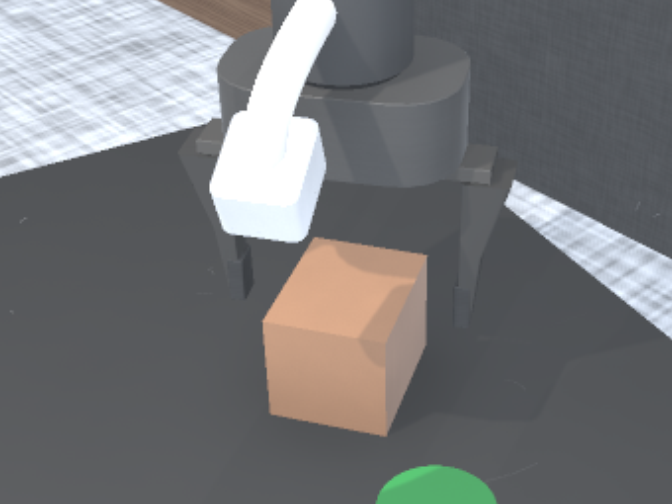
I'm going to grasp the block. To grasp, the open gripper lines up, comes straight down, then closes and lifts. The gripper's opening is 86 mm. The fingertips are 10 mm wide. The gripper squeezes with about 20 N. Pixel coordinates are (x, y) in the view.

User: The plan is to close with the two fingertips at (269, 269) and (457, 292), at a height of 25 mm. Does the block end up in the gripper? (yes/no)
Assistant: no
